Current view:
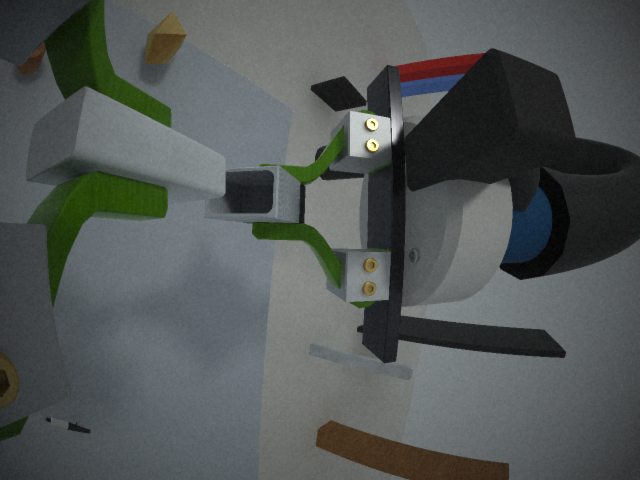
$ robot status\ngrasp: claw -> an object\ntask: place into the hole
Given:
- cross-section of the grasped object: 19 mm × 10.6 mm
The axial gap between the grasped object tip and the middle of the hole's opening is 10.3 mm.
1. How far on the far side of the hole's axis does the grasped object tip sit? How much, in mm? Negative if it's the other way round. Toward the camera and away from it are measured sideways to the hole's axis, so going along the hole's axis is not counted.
8.2

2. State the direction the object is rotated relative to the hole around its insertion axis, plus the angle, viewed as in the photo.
counterclockwise, 5°

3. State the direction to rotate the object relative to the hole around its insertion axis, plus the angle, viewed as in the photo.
clockwise, 5°

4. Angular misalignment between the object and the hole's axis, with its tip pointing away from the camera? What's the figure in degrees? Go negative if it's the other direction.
-1

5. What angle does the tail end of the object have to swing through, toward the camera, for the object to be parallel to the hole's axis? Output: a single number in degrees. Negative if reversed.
1
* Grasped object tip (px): (194, 180)
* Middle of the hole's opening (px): (239, 192)
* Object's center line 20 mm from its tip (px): (139, 163)
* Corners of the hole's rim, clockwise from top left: (209, 173), (274, 169), (272, 213), (207, 213)
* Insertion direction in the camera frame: [0.19, 0.02, 0.98]
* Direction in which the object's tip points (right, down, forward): [0.20, 0.02, 0.98]
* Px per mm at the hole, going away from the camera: 3.2
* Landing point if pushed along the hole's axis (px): (214, 187)
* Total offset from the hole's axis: 8.3 mm
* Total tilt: 1 deg
